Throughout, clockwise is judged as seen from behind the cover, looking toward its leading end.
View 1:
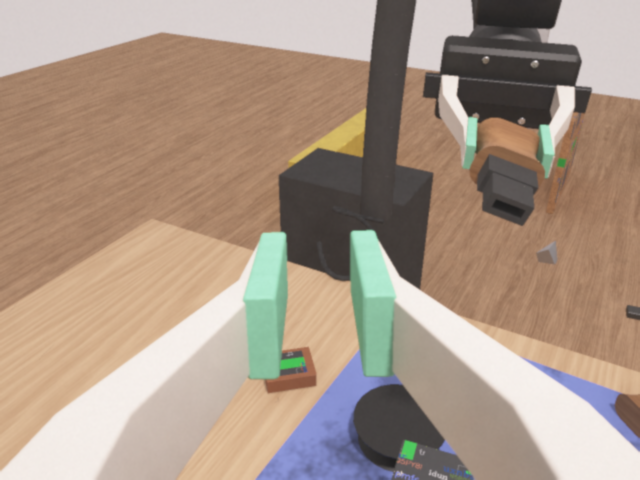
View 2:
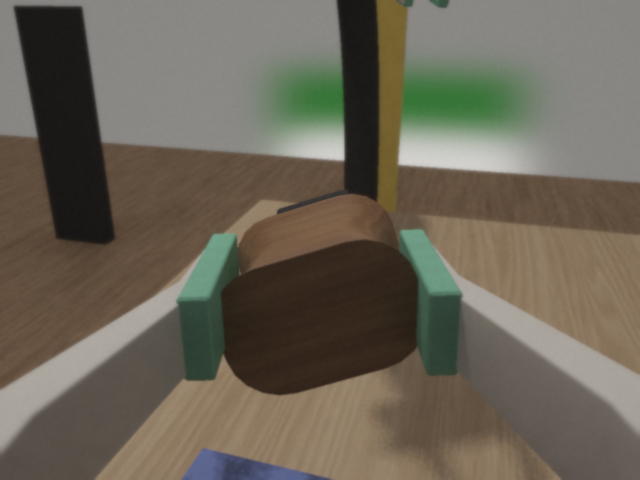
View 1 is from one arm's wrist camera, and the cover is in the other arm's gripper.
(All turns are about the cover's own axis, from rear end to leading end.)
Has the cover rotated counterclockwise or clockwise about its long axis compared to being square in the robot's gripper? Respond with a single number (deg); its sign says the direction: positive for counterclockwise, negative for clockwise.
16
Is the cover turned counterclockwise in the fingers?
Yes
